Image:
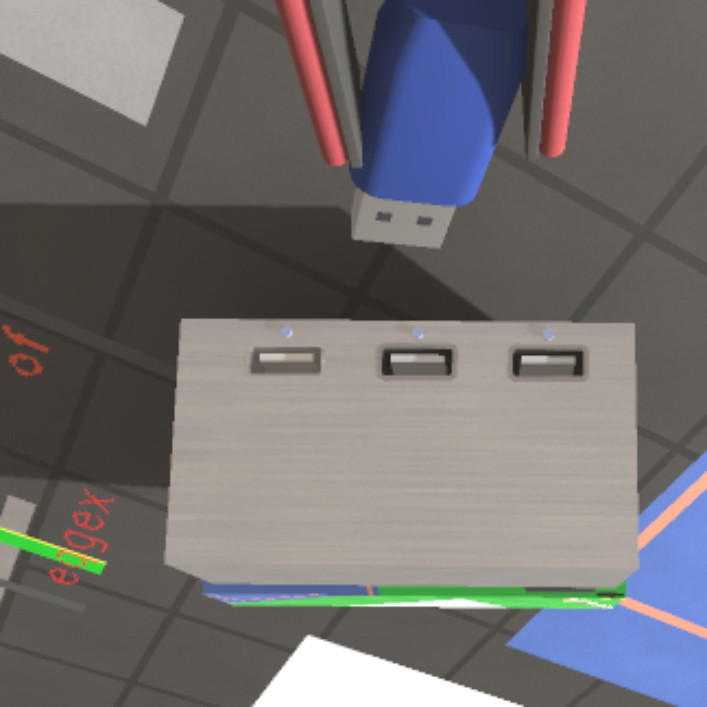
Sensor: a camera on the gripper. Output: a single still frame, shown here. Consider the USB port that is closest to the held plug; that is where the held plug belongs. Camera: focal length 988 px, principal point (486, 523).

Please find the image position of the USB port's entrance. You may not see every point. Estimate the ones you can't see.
(416, 361)

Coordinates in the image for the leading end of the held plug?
(395, 230)

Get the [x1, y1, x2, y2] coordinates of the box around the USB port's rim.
[381, 348, 452, 375]

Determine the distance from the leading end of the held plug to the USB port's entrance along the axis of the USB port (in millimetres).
43.9 mm

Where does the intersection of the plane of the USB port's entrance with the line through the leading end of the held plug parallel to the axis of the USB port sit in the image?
(417, 345)

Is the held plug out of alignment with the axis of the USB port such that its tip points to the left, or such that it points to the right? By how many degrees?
left, 17°

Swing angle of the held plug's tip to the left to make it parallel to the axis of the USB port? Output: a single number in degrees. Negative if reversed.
-17

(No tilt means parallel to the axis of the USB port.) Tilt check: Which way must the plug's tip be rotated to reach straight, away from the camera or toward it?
The tip must be rotated 7° away from the camera.

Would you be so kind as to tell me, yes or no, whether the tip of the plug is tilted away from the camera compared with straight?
No

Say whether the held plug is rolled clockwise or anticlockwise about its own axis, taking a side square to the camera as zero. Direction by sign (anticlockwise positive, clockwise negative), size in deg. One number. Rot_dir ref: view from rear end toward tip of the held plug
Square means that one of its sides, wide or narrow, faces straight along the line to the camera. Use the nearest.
16

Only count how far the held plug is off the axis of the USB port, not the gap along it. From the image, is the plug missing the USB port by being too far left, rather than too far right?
No

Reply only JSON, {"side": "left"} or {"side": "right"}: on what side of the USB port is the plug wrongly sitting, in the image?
{"side": "right"}

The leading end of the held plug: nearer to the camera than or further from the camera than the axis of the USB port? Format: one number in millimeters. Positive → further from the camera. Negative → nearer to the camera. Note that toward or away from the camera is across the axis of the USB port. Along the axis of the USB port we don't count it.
3.0

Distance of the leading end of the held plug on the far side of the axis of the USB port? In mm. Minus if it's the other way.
3.0

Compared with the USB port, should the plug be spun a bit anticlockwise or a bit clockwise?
clockwise

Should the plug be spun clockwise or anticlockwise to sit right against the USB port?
clockwise
